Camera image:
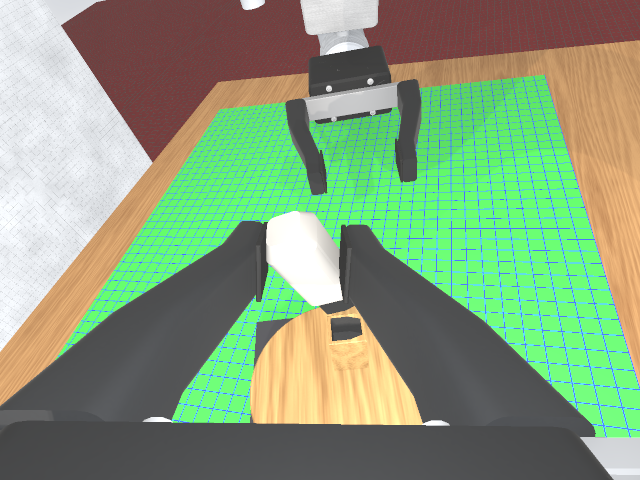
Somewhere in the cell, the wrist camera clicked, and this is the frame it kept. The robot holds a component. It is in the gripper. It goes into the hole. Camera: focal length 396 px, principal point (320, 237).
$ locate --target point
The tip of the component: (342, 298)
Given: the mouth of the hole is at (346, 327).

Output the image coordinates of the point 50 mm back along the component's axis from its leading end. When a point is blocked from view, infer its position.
(290, 236)
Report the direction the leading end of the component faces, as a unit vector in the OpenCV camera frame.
[0.40, 0.54, 0.74]
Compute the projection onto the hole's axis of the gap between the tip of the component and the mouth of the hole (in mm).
30.0 mm
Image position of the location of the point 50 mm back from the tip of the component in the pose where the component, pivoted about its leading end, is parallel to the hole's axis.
(331, 218)
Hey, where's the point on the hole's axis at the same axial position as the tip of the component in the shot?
(341, 293)
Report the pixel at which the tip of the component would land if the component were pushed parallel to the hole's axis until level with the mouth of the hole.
(347, 332)
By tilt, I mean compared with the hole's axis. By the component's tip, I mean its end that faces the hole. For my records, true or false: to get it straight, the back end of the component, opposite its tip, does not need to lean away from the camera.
False
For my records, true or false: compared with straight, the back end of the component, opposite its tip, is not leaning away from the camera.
True
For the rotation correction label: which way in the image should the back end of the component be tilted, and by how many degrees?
Right, 17°
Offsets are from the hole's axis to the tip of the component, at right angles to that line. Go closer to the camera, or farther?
Farther.
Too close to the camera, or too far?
Too close.
